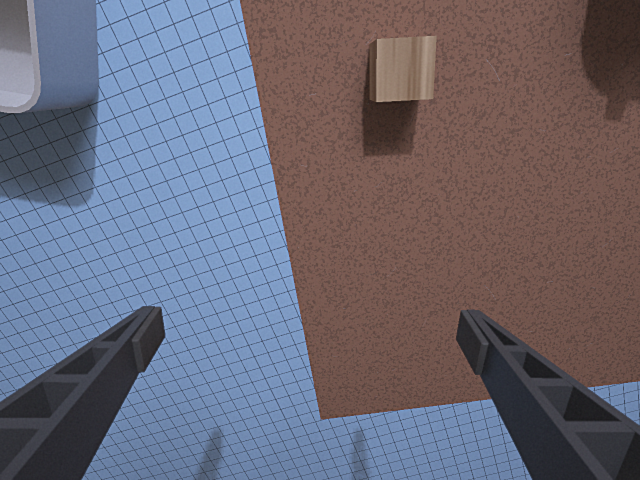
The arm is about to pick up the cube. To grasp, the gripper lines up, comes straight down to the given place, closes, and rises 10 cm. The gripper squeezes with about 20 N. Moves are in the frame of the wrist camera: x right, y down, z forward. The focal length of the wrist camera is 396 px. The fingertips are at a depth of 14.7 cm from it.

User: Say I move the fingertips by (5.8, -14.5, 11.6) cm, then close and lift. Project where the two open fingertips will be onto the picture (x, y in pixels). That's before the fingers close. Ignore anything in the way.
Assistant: (320, 66) and (483, 70)

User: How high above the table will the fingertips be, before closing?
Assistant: 1.2 cm

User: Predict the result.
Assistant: It's held firmly, and lifts cleanly.

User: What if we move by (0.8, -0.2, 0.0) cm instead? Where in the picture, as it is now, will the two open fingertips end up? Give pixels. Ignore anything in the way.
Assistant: (186, 316) and (479, 319)

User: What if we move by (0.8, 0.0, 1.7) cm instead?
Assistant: (199, 312) and (462, 315)

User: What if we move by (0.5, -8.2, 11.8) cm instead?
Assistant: (241, 162) and (404, 165)

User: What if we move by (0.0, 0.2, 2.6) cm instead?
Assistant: (188, 312) and (437, 315)

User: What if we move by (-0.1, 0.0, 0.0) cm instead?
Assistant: (160, 321) and (453, 324)

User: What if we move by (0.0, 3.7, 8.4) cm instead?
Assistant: (221, 354) and (408, 356)
